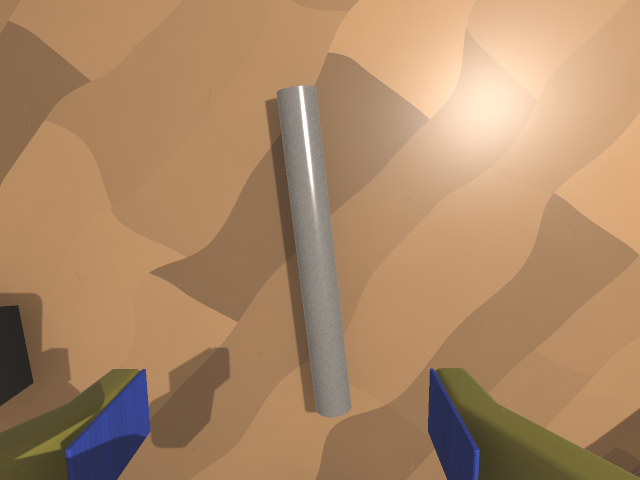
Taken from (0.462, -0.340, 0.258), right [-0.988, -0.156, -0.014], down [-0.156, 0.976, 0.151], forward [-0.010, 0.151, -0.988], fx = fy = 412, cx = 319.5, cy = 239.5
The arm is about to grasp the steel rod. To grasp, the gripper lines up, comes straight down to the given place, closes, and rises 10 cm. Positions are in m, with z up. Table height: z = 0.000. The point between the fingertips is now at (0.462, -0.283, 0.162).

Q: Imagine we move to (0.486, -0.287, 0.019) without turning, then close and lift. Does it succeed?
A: No.
